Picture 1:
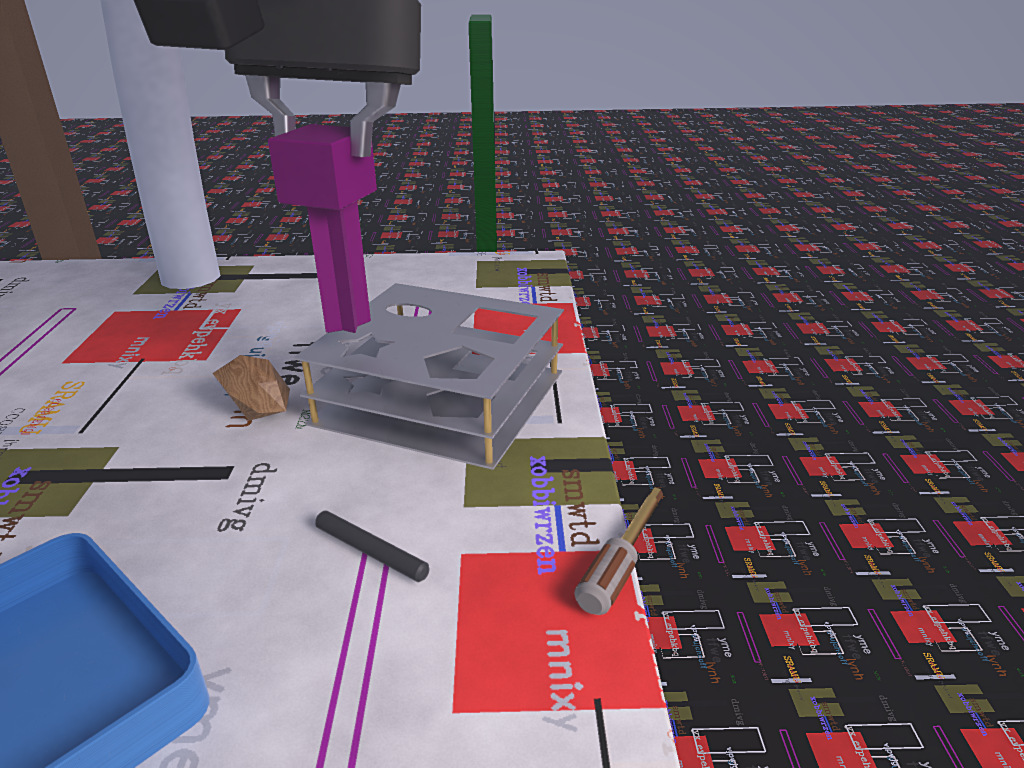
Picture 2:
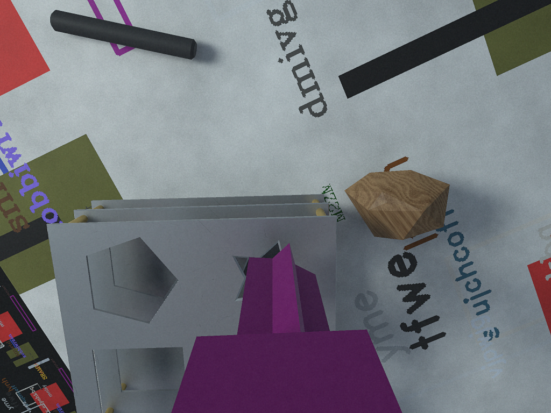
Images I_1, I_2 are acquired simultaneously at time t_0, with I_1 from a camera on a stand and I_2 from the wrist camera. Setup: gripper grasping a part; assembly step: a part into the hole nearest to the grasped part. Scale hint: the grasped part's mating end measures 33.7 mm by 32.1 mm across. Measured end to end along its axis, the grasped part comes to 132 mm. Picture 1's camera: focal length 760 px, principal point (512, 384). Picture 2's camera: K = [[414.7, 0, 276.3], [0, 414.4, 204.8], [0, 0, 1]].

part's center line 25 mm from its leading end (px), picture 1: (341, 292)
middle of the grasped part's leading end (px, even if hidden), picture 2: (279, 274)
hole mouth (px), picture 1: (364, 345)
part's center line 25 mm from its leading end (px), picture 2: (280, 297)
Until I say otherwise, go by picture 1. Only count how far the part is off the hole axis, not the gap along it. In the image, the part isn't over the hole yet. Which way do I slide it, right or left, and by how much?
Right, 11 mm
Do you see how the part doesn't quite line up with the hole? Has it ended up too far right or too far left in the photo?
It's ended up too far left.
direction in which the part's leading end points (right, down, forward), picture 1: [0.01, 0.86, 0.51]
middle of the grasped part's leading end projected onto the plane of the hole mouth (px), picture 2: (278, 260)
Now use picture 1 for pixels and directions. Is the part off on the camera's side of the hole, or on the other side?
the camera's side
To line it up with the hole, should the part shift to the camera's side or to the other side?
the other side
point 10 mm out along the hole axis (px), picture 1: (362, 333)
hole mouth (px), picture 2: (267, 277)
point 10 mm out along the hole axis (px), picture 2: (266, 285)
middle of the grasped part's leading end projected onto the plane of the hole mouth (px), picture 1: (349, 350)
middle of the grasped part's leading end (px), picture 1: (345, 325)
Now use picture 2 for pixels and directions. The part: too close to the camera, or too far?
Too close
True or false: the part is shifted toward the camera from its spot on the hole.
True
